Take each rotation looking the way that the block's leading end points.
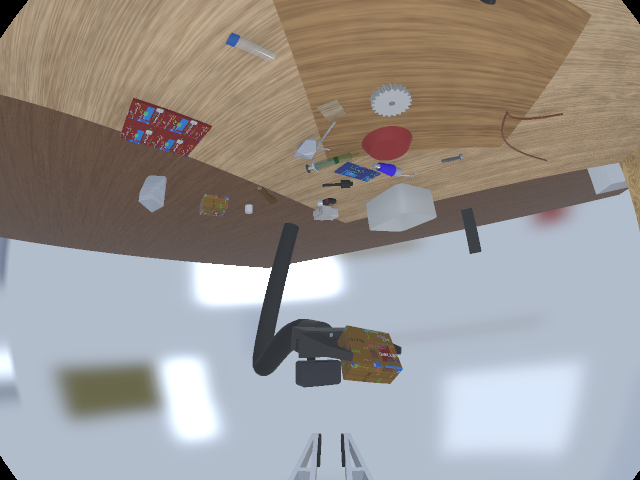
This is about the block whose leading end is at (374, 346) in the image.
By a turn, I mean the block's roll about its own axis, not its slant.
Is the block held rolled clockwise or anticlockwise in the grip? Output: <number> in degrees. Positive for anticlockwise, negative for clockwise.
+17
